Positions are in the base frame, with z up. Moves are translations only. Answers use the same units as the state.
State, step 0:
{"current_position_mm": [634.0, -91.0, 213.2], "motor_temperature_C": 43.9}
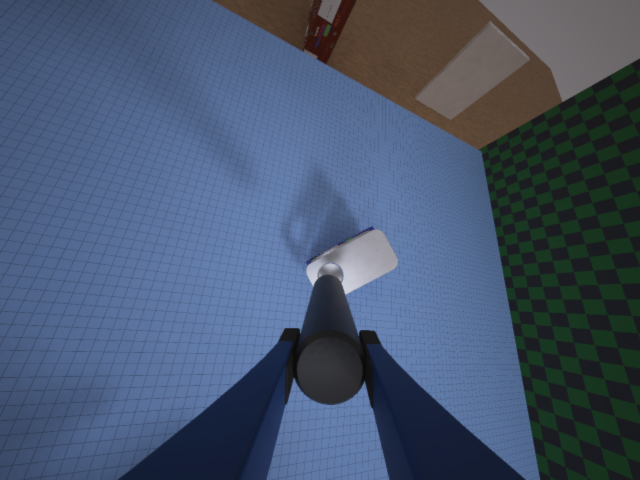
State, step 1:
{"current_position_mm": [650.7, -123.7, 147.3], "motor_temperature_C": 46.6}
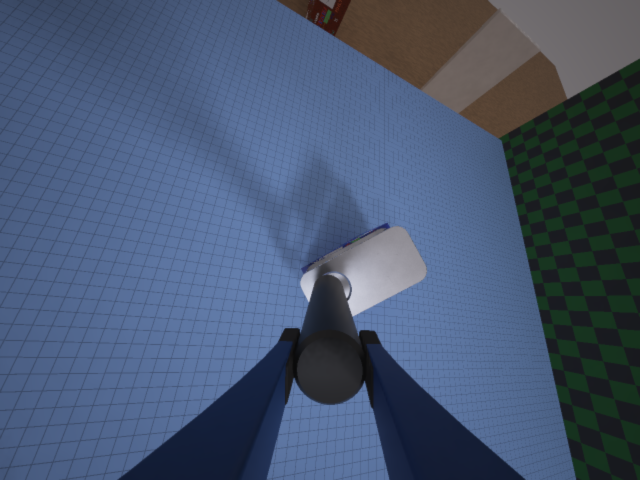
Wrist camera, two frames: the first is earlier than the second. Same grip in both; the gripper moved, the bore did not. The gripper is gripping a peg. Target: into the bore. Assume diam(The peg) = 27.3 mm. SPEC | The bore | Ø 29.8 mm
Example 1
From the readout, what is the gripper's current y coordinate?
-123.7
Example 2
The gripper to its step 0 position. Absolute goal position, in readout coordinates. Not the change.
[634.0, -91.0, 213.2]
